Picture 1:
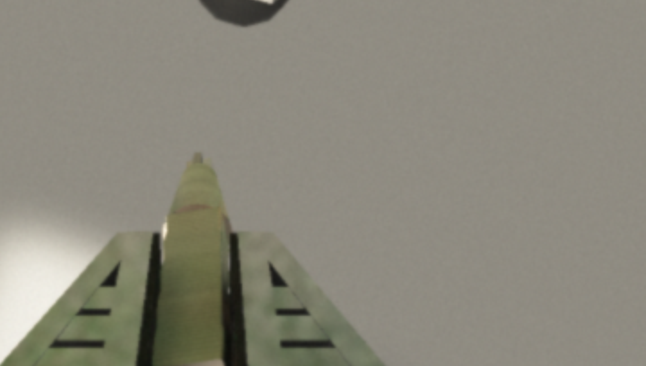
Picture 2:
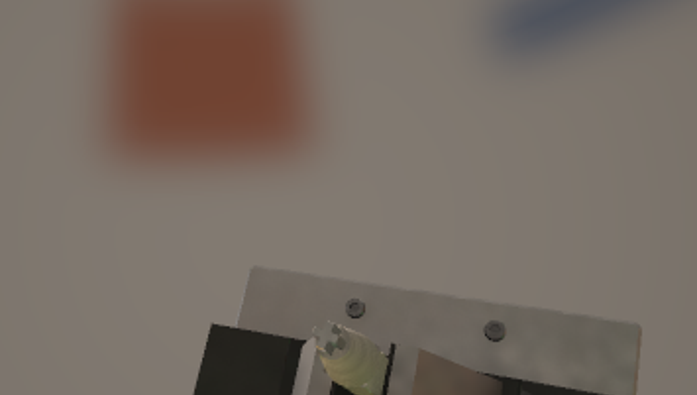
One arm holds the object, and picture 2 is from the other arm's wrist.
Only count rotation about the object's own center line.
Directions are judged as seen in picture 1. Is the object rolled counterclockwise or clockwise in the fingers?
Counterclockwise
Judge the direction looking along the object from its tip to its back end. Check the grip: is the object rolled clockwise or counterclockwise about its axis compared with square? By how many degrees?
10° clockwise
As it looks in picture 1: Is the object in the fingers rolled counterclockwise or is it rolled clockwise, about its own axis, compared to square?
Counterclockwise
